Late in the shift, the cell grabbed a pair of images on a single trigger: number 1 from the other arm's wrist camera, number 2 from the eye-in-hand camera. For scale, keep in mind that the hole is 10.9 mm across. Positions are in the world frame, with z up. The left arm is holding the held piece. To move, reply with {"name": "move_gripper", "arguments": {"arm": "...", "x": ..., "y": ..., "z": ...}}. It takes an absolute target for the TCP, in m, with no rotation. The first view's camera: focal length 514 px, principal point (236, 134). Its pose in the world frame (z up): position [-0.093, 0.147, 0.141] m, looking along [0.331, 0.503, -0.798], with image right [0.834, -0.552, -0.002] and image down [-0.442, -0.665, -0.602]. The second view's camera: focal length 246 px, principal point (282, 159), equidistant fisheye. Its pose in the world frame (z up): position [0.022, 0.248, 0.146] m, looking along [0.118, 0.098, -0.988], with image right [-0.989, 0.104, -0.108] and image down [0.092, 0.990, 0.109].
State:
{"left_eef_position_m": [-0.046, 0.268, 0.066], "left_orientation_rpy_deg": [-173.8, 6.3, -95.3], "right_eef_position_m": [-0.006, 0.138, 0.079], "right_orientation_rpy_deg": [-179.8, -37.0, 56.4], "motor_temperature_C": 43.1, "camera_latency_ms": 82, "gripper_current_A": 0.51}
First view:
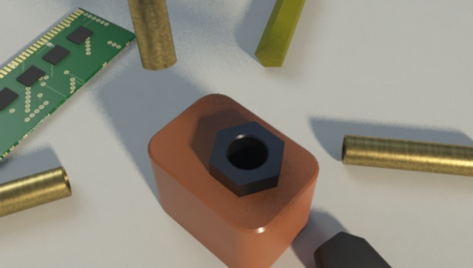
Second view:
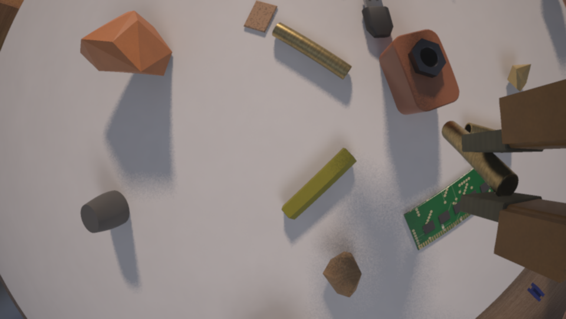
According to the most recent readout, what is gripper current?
0.51 A

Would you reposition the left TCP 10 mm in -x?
{"name": "move_gripper", "arguments": {"arm": "left", "x": -0.056, "y": 0.268, "z": 0.066}}
